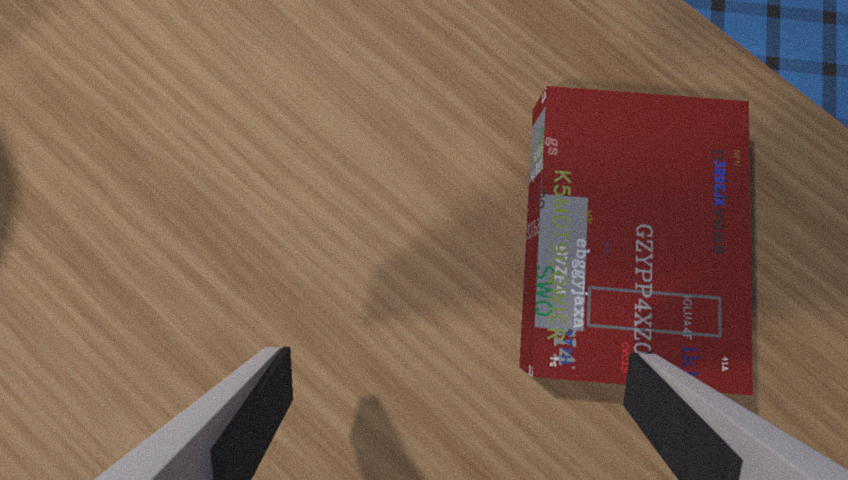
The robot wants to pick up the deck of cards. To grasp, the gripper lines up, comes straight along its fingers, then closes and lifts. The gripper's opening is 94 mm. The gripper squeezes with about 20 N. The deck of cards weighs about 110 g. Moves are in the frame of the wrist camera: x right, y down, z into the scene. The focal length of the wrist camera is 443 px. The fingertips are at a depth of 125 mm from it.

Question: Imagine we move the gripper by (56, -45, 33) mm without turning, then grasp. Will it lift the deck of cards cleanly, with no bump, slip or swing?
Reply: Yes.

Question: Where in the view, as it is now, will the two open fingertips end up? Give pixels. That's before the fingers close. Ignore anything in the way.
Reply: (476, 219) and (741, 224)

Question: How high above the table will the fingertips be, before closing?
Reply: 8 mm

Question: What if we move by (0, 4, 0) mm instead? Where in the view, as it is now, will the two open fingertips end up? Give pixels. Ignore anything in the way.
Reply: (292, 388) and (625, 394)

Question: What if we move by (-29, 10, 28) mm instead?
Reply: (232, 376) and (504, 381)
